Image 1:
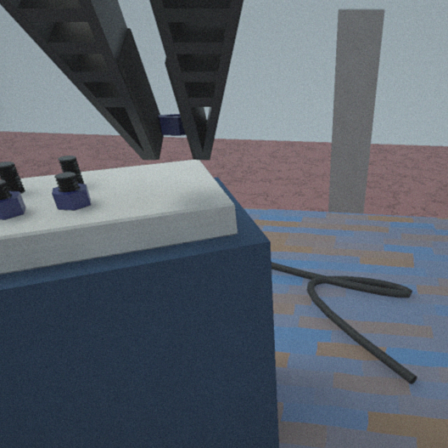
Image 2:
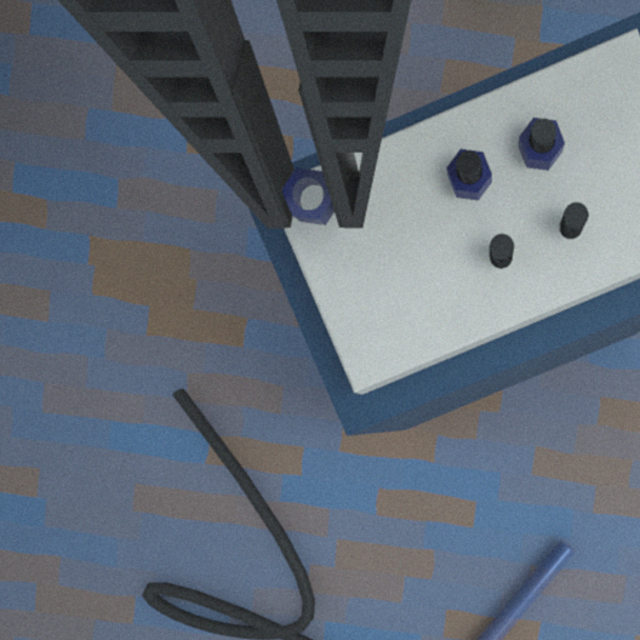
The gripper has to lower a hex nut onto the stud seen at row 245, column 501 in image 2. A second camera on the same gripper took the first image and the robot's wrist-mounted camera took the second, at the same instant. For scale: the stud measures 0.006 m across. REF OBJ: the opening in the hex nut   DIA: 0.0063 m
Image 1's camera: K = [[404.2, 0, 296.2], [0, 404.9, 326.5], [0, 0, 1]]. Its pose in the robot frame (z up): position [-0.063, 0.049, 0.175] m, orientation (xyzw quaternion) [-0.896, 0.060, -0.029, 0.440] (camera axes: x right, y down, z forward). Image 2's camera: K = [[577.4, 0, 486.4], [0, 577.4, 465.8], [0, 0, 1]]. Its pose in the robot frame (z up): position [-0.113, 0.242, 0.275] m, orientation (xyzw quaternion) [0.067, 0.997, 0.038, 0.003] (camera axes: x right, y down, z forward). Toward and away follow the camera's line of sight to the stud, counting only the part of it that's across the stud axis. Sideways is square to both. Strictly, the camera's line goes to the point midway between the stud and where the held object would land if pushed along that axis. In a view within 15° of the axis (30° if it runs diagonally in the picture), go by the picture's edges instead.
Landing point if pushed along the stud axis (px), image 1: (182,163)
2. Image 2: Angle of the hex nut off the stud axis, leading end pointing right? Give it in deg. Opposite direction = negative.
2
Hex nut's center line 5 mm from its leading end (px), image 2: (308,193)
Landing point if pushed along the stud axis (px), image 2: (326,215)
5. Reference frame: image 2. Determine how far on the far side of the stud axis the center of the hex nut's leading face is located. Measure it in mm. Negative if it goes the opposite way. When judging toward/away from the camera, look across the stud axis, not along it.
20.9
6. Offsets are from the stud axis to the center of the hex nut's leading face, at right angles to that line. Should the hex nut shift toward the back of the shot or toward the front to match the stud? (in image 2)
Toward the front
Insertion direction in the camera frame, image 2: [0.00, -0.08, 1.00]
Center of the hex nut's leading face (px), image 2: (315,200)
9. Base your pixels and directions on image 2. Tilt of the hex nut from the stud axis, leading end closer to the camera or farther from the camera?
Farther
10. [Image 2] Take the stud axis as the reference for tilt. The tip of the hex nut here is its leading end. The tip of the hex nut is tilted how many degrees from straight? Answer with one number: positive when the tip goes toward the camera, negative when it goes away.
-5°
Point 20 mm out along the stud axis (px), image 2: (504,215)
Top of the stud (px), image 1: (66,157)
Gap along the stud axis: 8.9 mm
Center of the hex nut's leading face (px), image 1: (177,133)
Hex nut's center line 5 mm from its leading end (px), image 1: (174,115)
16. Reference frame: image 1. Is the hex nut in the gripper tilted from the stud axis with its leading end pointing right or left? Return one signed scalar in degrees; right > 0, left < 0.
-2
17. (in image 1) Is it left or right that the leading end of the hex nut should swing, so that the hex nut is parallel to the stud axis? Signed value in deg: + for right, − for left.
2
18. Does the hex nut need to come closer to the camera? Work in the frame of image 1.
No.
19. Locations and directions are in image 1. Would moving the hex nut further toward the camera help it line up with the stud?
No
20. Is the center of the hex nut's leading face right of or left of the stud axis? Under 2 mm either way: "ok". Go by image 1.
Right
